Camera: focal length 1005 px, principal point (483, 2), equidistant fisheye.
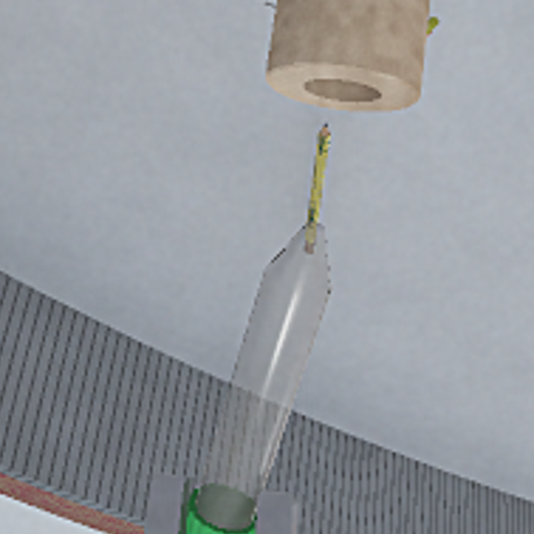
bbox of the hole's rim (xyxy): [303, 78, 381, 102]
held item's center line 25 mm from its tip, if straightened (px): (298, 389)
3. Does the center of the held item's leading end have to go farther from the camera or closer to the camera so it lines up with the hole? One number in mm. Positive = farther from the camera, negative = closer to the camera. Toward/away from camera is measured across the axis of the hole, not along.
-4
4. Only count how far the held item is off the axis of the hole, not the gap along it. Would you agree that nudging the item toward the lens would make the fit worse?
No
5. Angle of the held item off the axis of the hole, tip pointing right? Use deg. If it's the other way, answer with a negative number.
11
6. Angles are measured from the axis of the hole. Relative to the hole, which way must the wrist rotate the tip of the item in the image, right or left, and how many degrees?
Left, 11 degrees
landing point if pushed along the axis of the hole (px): (331, 96)
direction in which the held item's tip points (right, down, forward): [0.34, -0.93, -0.16]
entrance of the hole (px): (342, 91)
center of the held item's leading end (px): (315, 225)
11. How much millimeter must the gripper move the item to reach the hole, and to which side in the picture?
2 mm to the right
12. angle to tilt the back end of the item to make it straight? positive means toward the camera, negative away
+33°
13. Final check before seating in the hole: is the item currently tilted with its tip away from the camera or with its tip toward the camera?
It is tilted with its tip 33° toward the camera.
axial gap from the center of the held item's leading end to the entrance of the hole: 20 mm
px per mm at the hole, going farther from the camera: 1.8
